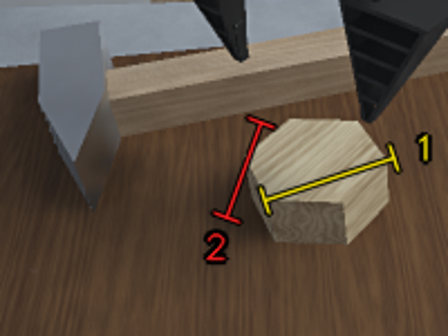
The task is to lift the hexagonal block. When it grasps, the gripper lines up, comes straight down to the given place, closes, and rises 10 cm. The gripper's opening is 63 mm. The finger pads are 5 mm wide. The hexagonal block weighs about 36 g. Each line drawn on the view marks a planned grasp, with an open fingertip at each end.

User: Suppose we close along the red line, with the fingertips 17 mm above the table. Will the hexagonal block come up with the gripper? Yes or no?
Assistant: No
